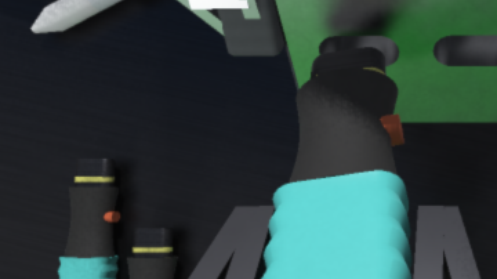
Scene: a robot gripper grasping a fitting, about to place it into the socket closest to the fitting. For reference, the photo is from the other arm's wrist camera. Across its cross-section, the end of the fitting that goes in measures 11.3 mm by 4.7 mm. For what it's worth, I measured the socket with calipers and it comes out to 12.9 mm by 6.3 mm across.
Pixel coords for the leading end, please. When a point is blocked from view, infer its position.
[349, 62]
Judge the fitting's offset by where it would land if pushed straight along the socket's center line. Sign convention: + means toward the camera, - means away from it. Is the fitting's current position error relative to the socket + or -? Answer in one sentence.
The error is +.
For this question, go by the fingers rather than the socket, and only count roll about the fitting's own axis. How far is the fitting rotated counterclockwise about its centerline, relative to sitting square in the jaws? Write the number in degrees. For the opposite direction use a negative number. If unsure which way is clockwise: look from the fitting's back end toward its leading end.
5
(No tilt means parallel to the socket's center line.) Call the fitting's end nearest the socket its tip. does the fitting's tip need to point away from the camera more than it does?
no
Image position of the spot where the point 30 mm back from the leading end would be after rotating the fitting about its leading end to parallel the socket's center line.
[318, 224]
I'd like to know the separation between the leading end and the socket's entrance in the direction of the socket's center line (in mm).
4.2 mm
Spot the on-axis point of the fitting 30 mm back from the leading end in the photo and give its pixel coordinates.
[342, 207]
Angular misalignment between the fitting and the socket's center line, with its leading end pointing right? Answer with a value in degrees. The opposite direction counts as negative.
-4
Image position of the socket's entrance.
[359, 51]
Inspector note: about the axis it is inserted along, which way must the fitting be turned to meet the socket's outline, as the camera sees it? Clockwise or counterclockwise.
clockwise
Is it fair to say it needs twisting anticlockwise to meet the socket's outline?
No
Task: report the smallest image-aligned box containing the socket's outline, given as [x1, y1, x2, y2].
[318, 35, 399, 67]
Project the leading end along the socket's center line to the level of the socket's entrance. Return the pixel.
[352, 45]
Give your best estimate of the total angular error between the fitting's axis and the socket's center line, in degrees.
8 deg
